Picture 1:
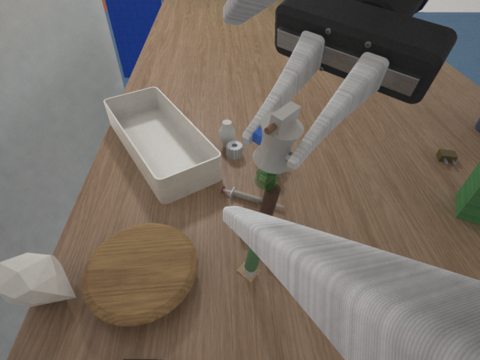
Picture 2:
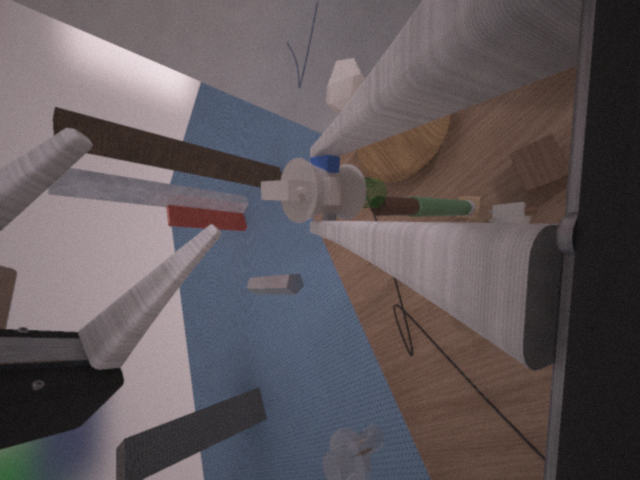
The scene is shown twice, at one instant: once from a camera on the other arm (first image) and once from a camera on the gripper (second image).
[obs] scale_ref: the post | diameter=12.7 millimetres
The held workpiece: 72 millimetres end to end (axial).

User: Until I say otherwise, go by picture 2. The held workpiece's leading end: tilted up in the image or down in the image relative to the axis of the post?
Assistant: Up
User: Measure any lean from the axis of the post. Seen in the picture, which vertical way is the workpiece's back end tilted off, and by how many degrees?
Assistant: Down, 2°
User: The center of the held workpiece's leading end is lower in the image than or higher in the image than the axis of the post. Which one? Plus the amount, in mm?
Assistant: Higher, 7.7 mm
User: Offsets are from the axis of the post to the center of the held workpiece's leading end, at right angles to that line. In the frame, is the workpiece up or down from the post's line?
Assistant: It's up from the line in the frame.
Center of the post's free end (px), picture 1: (273, 188)
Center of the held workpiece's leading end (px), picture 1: (265, 181)
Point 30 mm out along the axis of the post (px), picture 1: (280, 162)
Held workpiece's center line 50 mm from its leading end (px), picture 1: (279, 135)
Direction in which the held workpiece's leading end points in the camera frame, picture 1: [-0.13, 0.66, 0.74]
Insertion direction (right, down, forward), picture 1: [-0.11, 0.67, 0.73]
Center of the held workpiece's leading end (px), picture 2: (374, 193)
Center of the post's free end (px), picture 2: (378, 205)
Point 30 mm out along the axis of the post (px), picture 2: (345, 205)
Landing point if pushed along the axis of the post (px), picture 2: (377, 193)
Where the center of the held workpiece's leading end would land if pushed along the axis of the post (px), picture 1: (264, 184)
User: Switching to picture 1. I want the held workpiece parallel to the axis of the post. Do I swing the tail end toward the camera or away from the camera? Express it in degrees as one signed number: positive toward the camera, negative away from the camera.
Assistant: -1
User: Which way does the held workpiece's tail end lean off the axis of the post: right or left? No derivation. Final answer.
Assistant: Right
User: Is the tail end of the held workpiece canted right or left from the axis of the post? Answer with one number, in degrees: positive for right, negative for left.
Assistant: 2
